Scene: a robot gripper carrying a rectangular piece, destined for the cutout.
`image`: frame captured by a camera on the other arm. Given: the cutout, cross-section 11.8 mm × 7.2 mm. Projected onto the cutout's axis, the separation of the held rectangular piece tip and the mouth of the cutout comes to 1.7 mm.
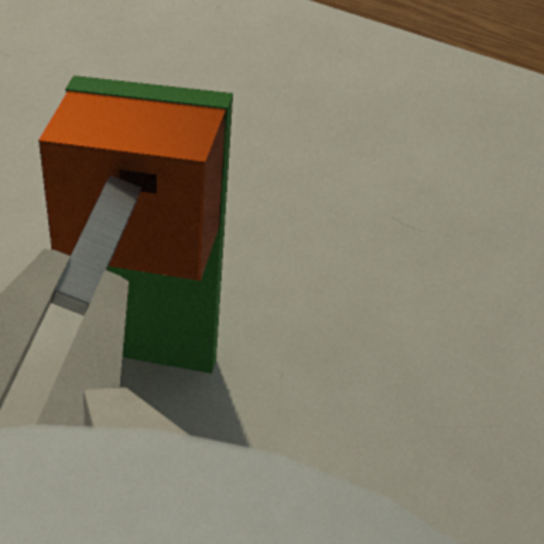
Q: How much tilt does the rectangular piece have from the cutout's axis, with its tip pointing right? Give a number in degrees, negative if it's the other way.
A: 0
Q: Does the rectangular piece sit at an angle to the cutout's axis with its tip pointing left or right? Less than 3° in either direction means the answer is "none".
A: none
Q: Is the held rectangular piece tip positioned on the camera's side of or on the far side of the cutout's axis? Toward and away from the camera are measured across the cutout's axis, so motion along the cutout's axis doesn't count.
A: far side
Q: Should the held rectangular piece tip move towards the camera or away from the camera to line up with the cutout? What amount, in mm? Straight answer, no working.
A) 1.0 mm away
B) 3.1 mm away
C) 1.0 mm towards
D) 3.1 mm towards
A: D
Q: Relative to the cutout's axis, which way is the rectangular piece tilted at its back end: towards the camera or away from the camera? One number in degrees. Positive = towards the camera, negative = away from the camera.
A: 0
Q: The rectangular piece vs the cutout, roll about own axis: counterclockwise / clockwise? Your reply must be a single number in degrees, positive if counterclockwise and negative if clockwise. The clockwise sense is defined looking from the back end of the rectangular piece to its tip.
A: -17
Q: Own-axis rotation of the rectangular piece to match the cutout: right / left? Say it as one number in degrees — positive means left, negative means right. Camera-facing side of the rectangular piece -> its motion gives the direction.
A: 17
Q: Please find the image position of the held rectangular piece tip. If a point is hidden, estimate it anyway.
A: [123, 187]
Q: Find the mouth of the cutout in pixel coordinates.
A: [138, 181]
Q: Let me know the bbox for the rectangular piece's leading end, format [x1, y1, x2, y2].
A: [107, 175, 140, 199]
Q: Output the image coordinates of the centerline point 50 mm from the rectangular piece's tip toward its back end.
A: [74, 295]
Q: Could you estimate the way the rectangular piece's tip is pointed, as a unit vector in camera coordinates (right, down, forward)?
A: [0.29, -0.74, 0.61]
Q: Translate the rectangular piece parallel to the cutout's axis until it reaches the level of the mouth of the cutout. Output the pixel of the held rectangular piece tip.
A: [125, 184]
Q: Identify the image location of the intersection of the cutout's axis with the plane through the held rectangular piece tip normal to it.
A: [136, 185]
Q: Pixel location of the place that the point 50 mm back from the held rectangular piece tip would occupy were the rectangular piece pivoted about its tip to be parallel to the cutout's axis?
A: [73, 295]
